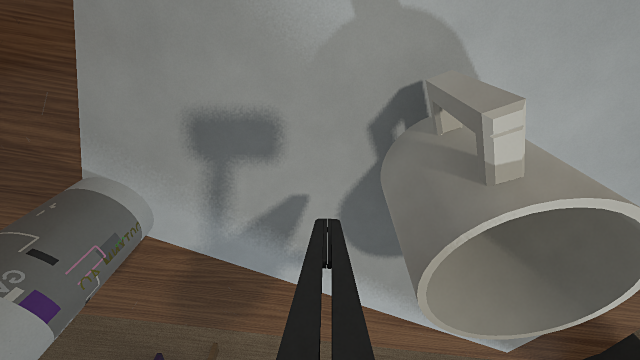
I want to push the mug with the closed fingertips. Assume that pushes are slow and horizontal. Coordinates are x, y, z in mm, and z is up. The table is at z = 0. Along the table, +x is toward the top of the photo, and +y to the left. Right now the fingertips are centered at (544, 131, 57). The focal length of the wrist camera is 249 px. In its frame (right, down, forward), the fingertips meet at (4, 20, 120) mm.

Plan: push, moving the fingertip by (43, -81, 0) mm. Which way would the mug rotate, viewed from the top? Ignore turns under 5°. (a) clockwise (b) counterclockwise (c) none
a

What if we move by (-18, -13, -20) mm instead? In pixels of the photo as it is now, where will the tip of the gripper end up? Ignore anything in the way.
(349, 222)

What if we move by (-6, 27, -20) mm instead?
(280, 205)

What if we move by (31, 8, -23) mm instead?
(313, 143)

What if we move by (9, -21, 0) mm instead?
(373, 208)
